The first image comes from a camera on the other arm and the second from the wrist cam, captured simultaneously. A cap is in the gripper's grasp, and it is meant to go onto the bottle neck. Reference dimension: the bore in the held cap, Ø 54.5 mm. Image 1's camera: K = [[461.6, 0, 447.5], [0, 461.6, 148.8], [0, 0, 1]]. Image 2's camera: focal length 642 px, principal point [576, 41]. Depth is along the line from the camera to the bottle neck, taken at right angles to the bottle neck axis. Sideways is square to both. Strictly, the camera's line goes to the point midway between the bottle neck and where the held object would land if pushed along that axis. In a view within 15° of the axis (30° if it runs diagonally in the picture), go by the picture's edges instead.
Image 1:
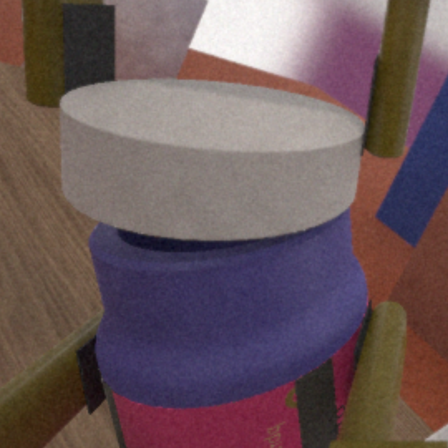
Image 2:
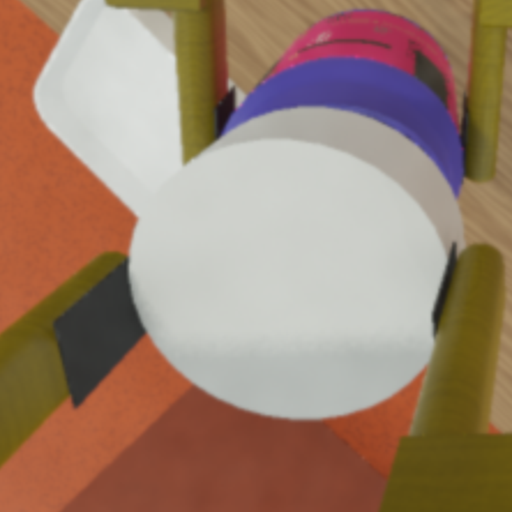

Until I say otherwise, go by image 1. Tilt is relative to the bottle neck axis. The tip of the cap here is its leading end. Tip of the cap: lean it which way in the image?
Right

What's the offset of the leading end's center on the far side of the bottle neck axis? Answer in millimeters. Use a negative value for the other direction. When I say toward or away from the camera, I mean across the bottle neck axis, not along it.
0.0

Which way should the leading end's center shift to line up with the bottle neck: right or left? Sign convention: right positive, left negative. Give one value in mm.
0.0
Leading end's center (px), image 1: [227, 179]
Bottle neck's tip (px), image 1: [231, 205]
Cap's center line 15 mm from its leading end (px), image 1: [231, 116]
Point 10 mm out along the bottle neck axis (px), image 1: [225, 164]
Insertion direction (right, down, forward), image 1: [0.00, 0.96, 0.28]
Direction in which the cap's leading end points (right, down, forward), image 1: [-0.19, 0.95, 0.26]
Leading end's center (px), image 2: [324, 238]
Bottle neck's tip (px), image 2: [329, 222]
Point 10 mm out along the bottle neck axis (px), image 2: [321, 247]
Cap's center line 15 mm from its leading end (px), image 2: [296, 281]
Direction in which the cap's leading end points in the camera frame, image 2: [-0.02, -0.24, 0.97]
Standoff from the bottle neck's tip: 6.4 mm
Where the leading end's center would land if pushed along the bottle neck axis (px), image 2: [329, 222]
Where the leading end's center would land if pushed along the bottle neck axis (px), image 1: [231, 205]
